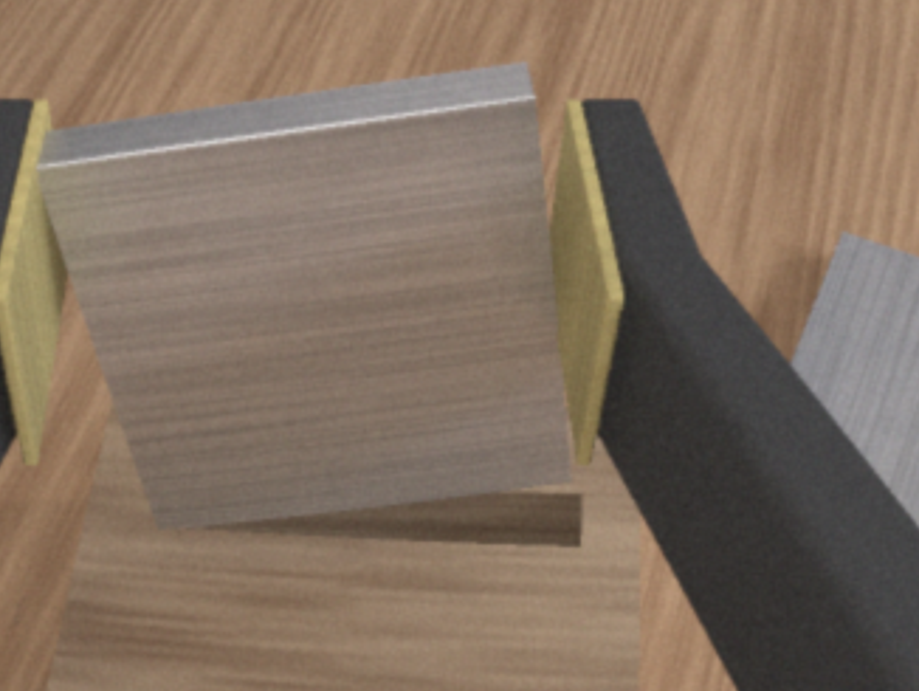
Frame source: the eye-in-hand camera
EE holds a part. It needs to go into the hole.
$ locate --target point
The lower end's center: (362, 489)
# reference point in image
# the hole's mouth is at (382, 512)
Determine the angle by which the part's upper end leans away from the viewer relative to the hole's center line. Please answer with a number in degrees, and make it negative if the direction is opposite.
+12.4
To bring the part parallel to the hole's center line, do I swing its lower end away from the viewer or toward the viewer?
Away
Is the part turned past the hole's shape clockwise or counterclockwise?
counterclockwise
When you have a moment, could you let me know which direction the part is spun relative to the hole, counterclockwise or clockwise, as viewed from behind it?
Counterclockwise
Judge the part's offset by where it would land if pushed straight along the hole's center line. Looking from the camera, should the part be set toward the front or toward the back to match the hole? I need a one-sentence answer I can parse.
It should be set toward the back.
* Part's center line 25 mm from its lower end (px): (326, 325)
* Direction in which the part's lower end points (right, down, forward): [0.17, 0.81, 0.56]
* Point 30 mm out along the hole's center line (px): (365, 371)
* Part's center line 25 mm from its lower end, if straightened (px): (344, 362)
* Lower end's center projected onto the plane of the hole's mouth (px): (369, 541)
